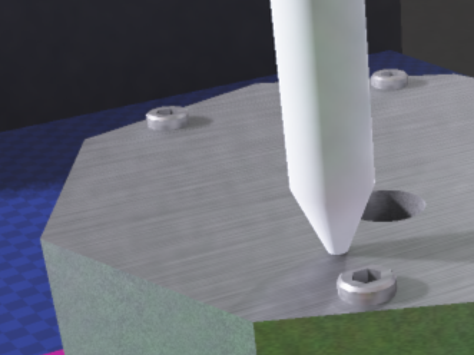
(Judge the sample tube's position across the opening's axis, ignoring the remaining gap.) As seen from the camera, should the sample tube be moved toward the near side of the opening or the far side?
far

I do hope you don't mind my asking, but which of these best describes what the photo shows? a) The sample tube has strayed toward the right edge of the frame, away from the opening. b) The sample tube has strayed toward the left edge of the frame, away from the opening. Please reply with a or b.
b

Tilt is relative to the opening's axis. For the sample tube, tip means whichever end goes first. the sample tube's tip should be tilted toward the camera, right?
yes
